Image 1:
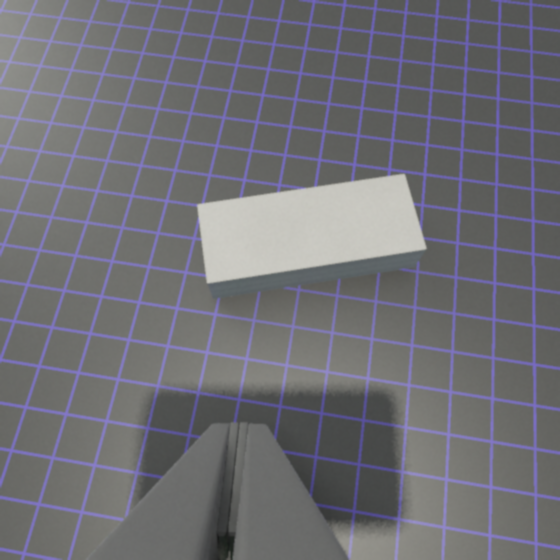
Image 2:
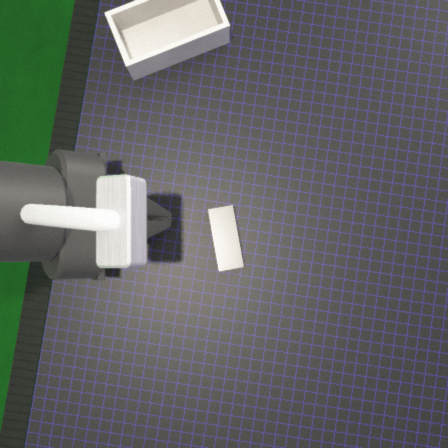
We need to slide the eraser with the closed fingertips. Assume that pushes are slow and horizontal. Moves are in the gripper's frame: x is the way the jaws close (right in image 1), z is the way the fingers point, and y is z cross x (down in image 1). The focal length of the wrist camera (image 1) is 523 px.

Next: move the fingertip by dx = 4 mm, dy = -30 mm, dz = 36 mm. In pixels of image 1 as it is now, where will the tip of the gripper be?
(263, 253)

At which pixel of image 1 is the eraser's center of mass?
(308, 236)

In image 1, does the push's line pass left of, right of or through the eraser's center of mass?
Left of it

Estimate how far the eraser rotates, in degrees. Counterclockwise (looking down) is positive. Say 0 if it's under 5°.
-17
